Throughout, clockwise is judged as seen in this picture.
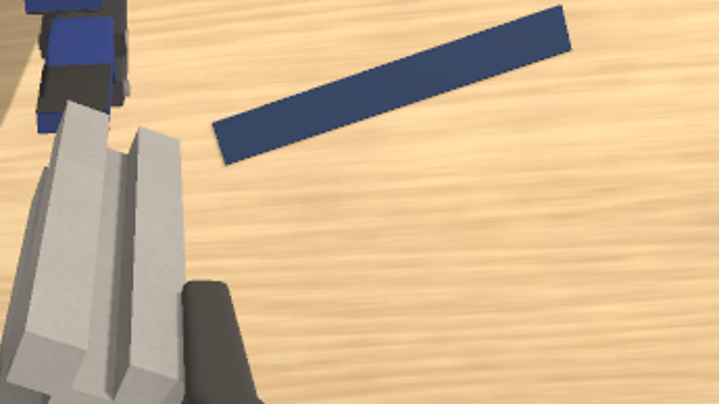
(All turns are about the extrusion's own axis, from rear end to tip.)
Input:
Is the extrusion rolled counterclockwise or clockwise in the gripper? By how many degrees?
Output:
Clockwise, 20°

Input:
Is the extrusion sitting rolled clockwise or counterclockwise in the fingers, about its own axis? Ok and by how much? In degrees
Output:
Clockwise, 20°
